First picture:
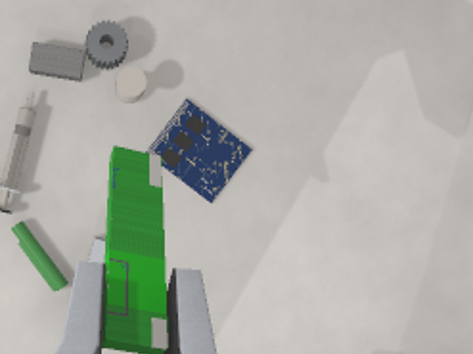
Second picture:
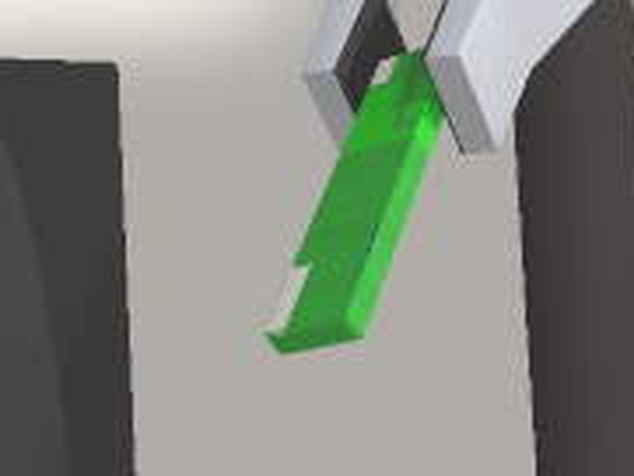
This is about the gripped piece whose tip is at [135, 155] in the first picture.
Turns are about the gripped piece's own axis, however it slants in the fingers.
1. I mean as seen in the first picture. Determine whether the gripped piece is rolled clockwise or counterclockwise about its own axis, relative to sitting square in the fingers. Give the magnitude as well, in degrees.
Clockwise, 11°
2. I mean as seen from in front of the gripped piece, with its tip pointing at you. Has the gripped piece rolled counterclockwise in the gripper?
Yes
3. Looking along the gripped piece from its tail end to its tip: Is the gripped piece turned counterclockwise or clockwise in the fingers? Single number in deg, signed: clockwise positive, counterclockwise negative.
11
